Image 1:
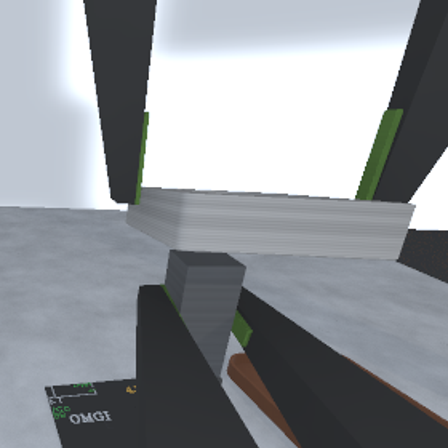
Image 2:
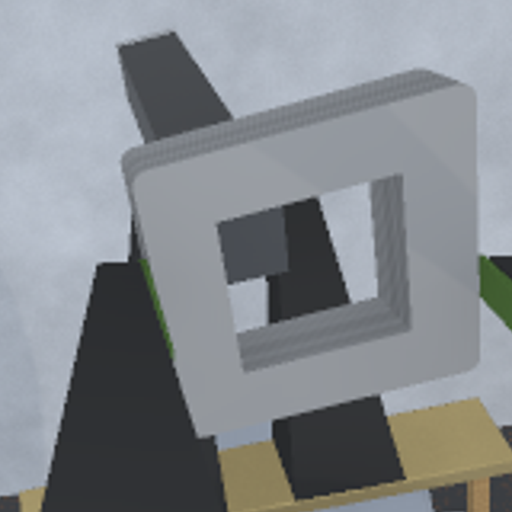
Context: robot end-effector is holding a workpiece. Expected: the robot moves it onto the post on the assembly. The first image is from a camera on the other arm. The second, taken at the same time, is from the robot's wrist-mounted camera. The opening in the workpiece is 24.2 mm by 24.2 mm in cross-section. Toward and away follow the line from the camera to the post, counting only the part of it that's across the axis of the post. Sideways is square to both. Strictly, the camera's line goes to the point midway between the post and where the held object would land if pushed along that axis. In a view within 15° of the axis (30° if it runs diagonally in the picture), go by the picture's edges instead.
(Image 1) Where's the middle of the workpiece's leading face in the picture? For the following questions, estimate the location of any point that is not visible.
(233, 237)
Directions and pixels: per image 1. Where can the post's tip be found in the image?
(205, 257)
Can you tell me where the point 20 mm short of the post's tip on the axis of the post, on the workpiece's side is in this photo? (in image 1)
(222, 171)
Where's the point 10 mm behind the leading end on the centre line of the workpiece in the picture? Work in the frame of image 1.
(242, 195)
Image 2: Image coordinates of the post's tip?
(242, 246)
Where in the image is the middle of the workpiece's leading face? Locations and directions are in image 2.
(291, 247)
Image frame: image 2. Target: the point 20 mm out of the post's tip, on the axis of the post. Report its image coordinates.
(281, 323)
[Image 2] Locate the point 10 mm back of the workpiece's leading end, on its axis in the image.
(316, 277)
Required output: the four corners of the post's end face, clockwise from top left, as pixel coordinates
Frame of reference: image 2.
(193, 219), (282, 198), (289, 271), (205, 290)
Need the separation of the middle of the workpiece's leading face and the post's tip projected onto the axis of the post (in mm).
5
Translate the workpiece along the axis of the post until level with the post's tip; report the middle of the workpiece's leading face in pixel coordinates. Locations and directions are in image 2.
(281, 232)
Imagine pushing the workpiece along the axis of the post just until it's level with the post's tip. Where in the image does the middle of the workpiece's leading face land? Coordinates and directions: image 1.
(229, 256)
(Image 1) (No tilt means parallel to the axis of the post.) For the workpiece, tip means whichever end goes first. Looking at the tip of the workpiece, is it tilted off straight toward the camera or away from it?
Toward
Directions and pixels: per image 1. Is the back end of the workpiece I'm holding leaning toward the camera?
No.
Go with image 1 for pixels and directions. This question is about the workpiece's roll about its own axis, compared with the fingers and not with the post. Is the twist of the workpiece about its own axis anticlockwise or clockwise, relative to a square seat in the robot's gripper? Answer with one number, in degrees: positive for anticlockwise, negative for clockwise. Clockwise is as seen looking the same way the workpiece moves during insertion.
15
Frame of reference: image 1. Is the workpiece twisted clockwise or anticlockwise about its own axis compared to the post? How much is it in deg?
0 deg
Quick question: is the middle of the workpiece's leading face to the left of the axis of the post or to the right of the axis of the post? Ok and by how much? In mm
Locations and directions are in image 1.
5 mm right
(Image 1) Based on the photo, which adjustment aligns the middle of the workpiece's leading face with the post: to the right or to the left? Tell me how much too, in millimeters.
5 mm left
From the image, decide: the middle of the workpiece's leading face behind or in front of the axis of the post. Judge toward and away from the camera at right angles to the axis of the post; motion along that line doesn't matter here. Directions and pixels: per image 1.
behind
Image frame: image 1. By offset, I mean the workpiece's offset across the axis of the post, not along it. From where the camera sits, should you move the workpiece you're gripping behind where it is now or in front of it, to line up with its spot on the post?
In front
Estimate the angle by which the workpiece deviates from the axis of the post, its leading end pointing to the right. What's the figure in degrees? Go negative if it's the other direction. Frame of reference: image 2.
-5
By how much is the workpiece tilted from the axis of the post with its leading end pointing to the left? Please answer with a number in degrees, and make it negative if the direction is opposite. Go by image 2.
5
